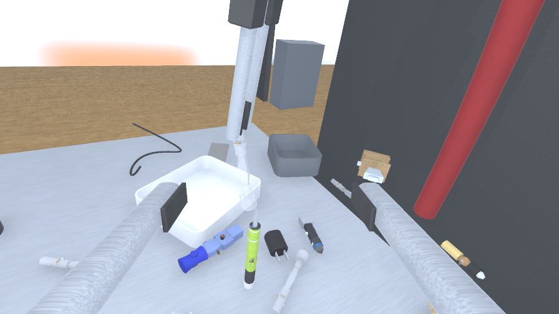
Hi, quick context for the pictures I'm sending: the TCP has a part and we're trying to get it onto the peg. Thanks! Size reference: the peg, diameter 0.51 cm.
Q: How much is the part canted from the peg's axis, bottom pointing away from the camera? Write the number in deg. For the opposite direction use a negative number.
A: 2
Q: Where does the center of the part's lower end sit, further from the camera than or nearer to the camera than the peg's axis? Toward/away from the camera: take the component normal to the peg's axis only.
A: nearer
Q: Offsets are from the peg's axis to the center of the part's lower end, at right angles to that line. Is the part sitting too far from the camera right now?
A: No
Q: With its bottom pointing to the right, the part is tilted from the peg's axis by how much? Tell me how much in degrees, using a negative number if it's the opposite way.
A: 10
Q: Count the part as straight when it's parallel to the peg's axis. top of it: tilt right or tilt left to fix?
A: right
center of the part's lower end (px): (249, 205)
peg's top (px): (256, 206)
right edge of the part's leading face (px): (257, 205)
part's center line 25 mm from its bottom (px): (246, 186)
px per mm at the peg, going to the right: 1.0
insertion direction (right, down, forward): [-0.12, 0.85, 0.51]
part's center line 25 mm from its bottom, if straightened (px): (250, 185)
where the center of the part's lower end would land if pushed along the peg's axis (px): (248, 208)
